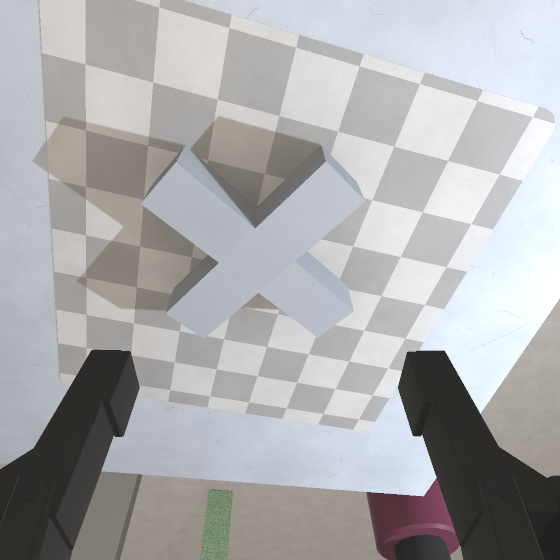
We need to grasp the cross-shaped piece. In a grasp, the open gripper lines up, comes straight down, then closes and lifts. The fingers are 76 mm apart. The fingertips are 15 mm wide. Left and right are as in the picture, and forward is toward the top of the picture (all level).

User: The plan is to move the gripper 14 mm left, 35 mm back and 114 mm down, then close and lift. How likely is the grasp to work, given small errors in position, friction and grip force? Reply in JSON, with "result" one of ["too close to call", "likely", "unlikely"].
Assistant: {"result": "too close to call"}

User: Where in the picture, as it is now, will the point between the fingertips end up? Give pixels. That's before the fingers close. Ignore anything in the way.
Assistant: (246, 259)

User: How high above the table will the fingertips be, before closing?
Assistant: 23 mm
